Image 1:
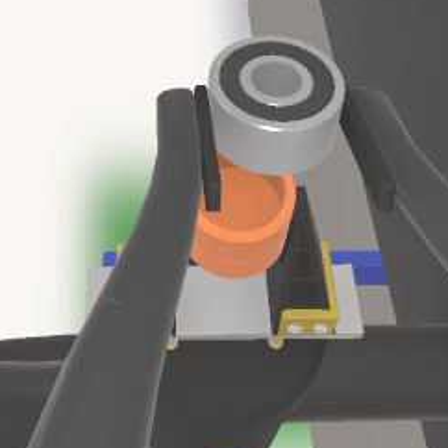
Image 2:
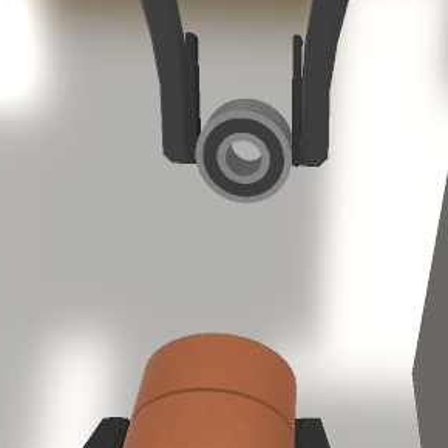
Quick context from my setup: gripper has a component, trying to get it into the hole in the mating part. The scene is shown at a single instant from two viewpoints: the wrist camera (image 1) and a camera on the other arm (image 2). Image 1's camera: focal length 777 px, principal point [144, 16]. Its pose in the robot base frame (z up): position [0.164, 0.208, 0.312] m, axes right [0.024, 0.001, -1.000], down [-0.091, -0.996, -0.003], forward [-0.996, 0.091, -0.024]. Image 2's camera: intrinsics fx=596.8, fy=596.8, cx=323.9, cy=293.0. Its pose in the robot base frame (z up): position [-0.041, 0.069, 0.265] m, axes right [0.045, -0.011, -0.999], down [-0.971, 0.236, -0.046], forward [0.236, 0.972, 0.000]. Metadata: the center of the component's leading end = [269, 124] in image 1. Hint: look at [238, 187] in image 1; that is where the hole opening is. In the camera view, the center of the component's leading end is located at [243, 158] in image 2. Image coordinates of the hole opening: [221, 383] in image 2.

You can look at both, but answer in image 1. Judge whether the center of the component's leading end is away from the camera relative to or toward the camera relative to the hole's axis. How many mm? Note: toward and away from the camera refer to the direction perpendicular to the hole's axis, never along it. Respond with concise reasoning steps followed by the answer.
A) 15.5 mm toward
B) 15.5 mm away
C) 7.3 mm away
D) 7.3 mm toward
Image 1: leading end at [269, 124], hole at [238, 187]
Image 2: leading end at [243, 158], hole at [221, 383]
Let g be the gap along the axis, d the offset away from image 1's camera, and s the offset to the right in image 1
s ≈ 4.3 mm
In image 1 it looks 11.9 mm out along the axis: 0.46 g + 0.89 d - 0.02 s = 11.9
In image 2 it looks 53.6 mm out along the axis: 0.78 g - 0.57 d + 0.25 s = 53.6
Solving: g = 56.0 mm, d = -15.5 mm
Answer: A

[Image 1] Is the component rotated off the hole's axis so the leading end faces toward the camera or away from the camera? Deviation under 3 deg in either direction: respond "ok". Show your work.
If it were straight, the component would be seen about 32° from end-on
It's seen about 43° from end-on
Its back end leans 43 - 32 = 11° away from the camera, so its leading end points toward the camera
Answer: Toward

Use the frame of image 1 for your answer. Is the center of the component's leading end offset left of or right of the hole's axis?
Right
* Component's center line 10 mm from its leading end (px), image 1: [275, 85]
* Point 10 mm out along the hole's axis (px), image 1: [241, 167]
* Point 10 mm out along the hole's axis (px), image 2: [226, 345]
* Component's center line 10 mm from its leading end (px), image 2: [248, 145]
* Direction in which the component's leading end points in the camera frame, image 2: [0.00, 0.52, -0.85]
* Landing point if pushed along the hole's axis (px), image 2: [215, 322]
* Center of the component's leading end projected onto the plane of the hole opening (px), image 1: [246, 250]
